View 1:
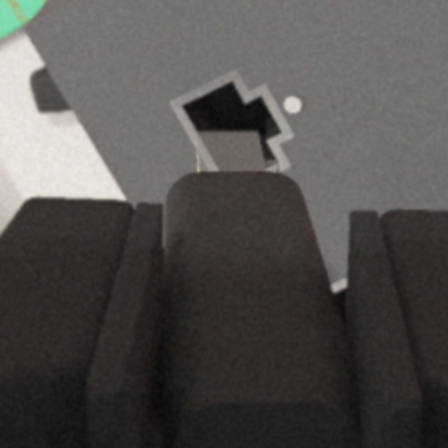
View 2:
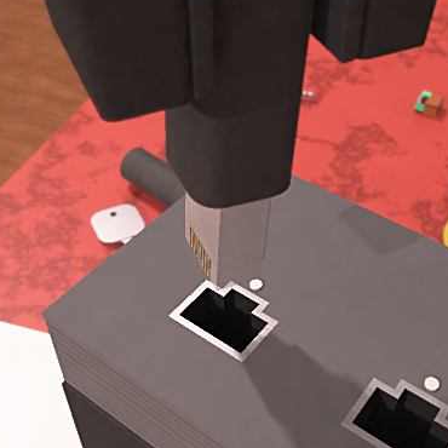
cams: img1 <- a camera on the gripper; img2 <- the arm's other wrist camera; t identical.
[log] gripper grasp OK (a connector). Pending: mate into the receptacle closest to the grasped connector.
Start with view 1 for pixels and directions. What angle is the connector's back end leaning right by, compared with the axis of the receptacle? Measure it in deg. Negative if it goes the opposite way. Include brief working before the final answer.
Leading end at (226, 181)
30 mm back along its center line: (244, 322)
If it were straight, that would be at (213, 336)
The difference has a component of 29.4 px right
At about 12.34 px/mm, that's 29.4 / 12.34 = 2.4 mm
Its back end leans asin(2.4 / 30) = 5° that way, so its leading end points left
=> 5
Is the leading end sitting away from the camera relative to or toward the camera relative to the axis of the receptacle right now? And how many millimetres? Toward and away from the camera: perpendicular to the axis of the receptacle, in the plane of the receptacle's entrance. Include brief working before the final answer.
View 1: leading end at (226, 181), receptacle at (230, 134)
View 2: leading end at (221, 258), receptacle at (223, 319)
Let g be the gap along the axis, d the offset away from view 1's camera, and s the offset to the right in view 1
s ≈ 0.0 mm
In view 1 it looks 5.2 mm out along the axis: 0.38 g + 0.93 d = 5.2
In view 2 it looks 8.5 mm out along the axis: 0.62 g - 0.75 d + 0.25 s = 8.5
Solving: g = 13.7 mm, d = 0.0 mm
=> 0.0 mm
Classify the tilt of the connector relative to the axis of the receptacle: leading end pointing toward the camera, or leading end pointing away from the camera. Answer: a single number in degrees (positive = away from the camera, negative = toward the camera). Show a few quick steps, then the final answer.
If it were straight, the connector would be seen about 25° from end-on
It's seen about 22° from end-on
Its back end leans 25 - 22 = 3° toward the camera, so its leading end points away from the camera
=> 3
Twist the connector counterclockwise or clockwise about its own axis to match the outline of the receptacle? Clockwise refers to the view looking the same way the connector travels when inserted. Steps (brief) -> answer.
Across its leading end, its midline runs from (186, 181) to (266, 181)
Matched to the receptacle, that would run from (191, 199) to (261, 163)
So it's rolled about 29° clockwise
=> Counterclockwise
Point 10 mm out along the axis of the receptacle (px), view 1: (227, 167)
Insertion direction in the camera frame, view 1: [0.08, -0.26, 0.96]
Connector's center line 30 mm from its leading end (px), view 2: (232, 62)
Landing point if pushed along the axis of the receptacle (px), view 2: (223, 318)
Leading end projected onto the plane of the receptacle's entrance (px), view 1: (230, 134)
